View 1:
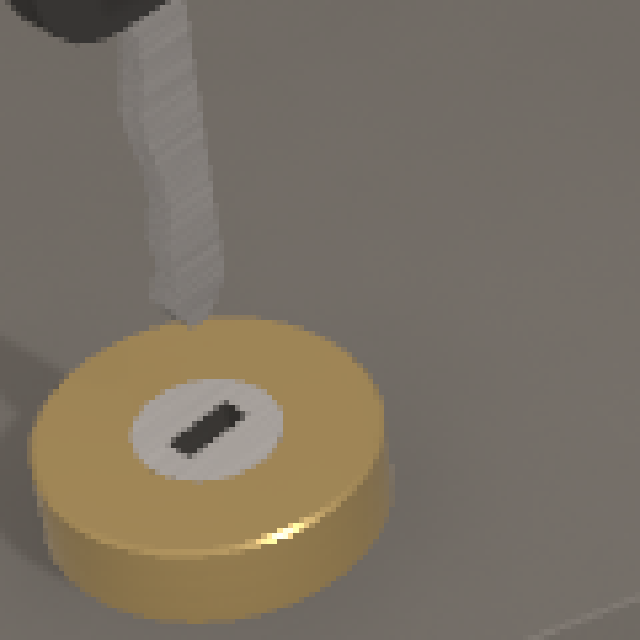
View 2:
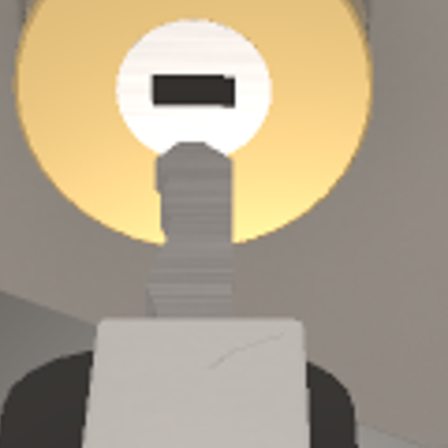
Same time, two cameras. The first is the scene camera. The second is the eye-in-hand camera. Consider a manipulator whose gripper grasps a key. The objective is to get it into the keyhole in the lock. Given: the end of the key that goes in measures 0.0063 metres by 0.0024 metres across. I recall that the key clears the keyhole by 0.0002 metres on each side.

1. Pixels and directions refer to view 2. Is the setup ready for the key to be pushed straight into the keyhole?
Yes. It's lined up and straight, so guide it straight in.
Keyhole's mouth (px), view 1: [207, 429]
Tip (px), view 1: [189, 316]
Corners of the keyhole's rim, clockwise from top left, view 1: [166, 444], [225, 400], [249, 415], [189, 458]
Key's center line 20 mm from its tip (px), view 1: [159, 121]
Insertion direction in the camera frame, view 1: [-0.04, 0.74, 0.67]
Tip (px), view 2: [191, 156]
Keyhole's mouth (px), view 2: [193, 91]
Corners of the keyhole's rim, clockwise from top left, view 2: [151, 74], [235, 75], [235, 107], [152, 106]
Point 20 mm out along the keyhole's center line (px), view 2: [187, 203]
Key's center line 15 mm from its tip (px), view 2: [187, 250]
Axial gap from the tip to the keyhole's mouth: 12.3 mm
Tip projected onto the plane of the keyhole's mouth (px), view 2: [195, 90]
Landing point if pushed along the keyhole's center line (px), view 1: [208, 428]
